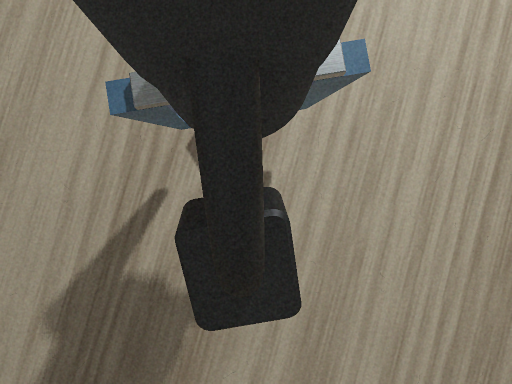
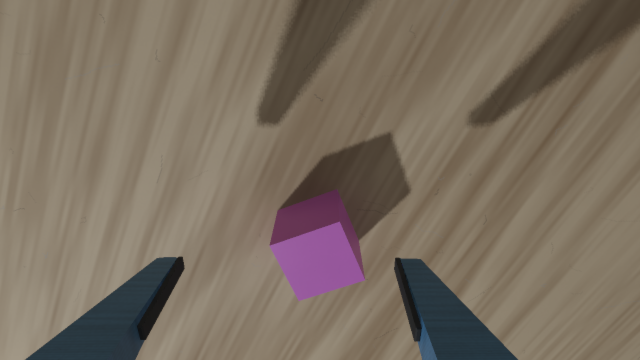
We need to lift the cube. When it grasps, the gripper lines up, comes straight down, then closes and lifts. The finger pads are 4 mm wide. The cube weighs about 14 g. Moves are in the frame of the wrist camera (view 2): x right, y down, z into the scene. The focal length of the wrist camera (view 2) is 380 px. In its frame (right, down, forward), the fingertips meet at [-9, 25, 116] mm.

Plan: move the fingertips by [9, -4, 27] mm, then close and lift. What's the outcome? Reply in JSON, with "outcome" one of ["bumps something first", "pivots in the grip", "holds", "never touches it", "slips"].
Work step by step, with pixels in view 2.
Open fingertips: [234, 235] and [405, 236]
Their height above the table: 11 mm
Way in: clear.
The fingers overlap it by 14 mm from their tips.
Width at the pads: 28 mm
Once gripped, the pads press on it about 20° from head-on.
Weight: about 14 g
Center of mass: [318, 243], 2 mm horizontally from the middle of where it's gripped
The pads can hold that.
Answer: {"outcome": "holds"}

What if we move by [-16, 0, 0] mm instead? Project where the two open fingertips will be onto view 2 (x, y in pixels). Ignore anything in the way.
[131, 262] and [341, 263]

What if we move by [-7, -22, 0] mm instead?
[160, 190] and [370, 191]

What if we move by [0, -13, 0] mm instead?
[184, 218] and [394, 219]

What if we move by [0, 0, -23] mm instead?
[150, 282] and [412, 283]
